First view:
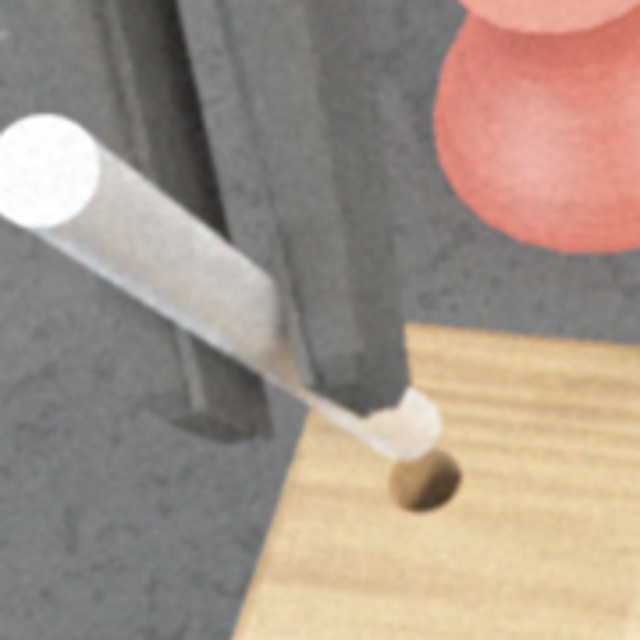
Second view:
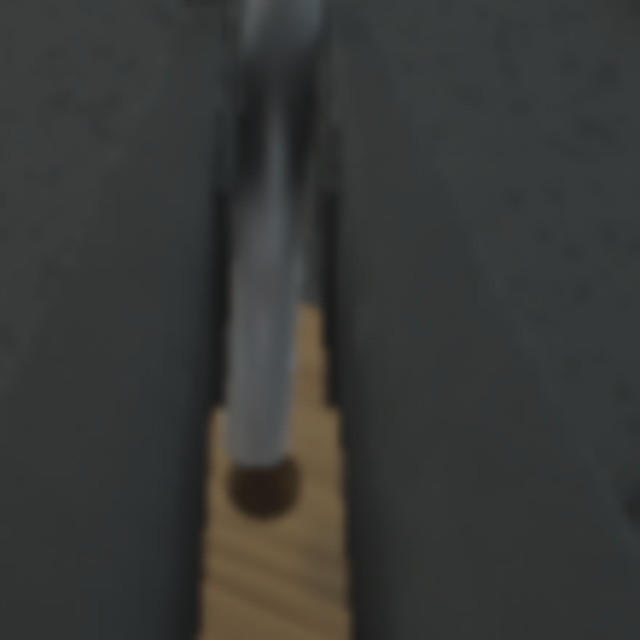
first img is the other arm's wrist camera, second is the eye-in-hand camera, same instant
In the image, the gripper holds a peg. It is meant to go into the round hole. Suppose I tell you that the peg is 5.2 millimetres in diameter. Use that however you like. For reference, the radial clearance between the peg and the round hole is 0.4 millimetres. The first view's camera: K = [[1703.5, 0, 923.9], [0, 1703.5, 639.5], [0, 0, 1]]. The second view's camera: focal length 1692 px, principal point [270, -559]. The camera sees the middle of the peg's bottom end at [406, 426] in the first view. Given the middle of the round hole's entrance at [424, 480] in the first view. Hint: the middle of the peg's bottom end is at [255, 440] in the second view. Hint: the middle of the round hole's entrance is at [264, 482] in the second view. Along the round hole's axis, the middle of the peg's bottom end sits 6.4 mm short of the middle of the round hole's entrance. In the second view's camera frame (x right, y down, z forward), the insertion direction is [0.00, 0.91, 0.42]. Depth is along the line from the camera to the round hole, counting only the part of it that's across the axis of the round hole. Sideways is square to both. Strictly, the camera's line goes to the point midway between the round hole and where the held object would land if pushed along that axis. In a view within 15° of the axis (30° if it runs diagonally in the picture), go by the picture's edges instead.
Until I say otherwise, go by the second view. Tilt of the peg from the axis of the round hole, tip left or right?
left
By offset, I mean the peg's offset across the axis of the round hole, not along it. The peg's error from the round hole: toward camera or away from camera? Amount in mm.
Toward camera, 1.0 mm.
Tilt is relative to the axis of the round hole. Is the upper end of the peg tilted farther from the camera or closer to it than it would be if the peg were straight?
farther
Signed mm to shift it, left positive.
-0.7 mm
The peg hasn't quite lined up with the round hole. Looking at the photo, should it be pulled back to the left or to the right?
It should be pulled back to the right.
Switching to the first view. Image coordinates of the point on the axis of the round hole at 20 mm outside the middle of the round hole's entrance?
[337, 338]
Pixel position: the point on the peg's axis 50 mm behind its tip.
[64, 187]
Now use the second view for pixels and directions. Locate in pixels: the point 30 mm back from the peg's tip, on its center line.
[279, 58]
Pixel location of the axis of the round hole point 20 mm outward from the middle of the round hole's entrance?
[263, 301]
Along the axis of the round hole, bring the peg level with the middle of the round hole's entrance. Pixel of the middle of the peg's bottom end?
[255, 495]
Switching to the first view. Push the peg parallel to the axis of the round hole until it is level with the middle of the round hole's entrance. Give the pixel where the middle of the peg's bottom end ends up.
[431, 468]
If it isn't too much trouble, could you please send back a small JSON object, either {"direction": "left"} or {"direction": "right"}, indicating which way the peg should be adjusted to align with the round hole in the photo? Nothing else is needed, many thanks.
{"direction": "left"}
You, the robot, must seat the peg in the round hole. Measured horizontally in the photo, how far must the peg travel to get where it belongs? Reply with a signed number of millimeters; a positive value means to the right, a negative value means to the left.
-1.0 mm
